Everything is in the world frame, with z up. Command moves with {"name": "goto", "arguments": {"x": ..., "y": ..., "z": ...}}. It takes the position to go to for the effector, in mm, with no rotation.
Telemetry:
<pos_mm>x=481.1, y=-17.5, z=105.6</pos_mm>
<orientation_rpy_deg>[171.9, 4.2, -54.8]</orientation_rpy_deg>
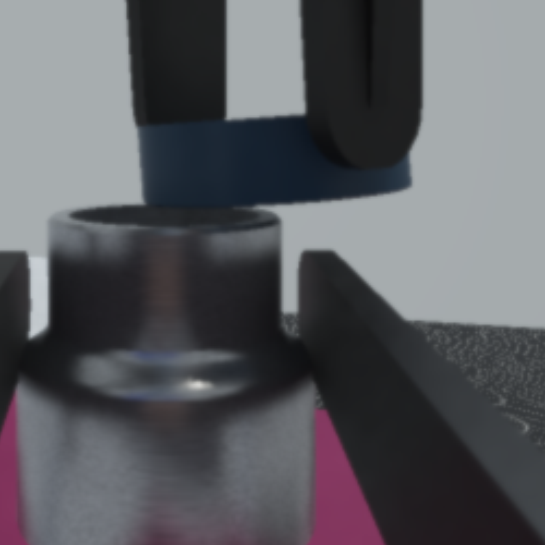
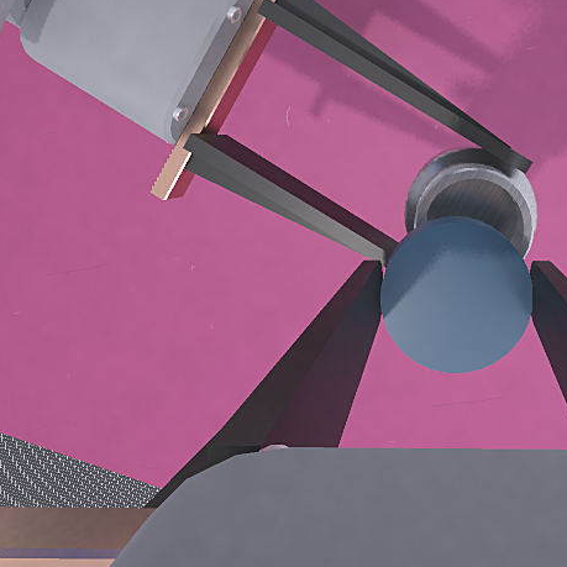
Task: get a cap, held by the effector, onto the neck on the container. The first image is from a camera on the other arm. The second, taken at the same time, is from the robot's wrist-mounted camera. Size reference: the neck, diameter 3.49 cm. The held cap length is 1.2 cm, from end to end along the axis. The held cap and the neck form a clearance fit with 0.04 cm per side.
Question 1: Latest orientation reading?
[171.9, 4.2, -54.8]
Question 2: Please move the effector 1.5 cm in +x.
{"name": "goto", "arguments": {"x": 496.1, "y": -17.5, "z": 105.6}}
